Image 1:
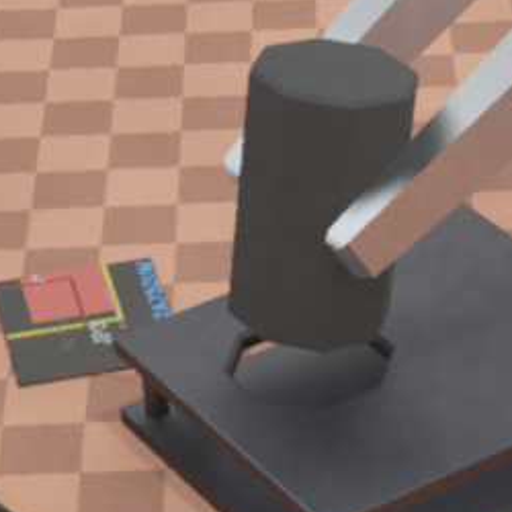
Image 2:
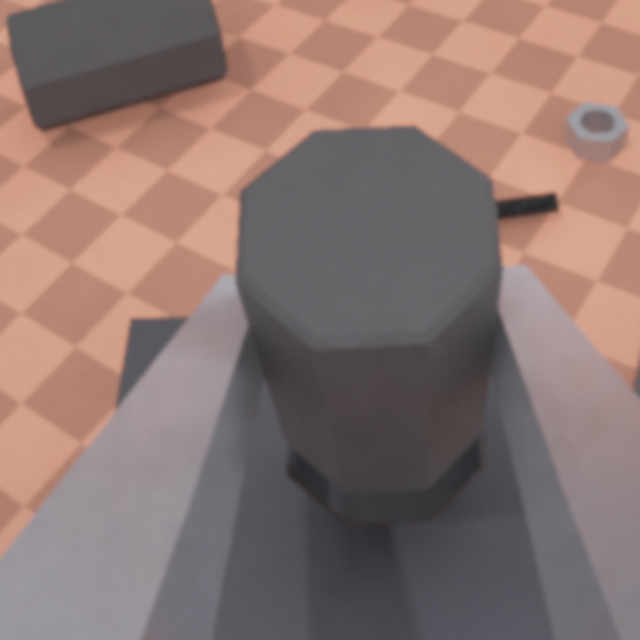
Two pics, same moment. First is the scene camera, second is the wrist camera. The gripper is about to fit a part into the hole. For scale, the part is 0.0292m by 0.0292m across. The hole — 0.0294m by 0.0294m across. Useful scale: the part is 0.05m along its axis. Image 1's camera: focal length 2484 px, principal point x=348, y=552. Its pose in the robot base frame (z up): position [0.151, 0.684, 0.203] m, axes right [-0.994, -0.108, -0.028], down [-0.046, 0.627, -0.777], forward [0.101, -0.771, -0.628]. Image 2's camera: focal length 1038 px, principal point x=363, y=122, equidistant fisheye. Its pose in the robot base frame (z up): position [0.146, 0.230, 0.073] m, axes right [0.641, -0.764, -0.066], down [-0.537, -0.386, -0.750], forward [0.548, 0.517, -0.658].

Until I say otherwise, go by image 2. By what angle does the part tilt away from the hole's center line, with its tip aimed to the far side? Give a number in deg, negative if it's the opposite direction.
10
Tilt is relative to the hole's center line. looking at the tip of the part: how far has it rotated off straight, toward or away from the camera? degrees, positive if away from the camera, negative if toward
+10°
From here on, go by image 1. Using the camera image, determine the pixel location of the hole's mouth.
x=309, y=358
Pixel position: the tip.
x=308, y=315
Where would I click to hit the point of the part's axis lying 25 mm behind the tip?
x=321, y=195
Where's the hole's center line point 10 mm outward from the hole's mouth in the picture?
x=307, y=315
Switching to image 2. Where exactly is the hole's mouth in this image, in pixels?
x=385, y=436
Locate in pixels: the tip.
x=382, y=403
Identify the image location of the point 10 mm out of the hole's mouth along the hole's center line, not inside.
x=382, y=403
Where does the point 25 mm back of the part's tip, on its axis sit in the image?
x=375, y=328
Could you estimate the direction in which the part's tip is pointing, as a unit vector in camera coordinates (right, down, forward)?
[0.05, 0.63, 0.78]
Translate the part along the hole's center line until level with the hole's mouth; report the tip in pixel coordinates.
x=385, y=437
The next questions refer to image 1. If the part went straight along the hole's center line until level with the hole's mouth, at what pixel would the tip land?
x=310, y=358
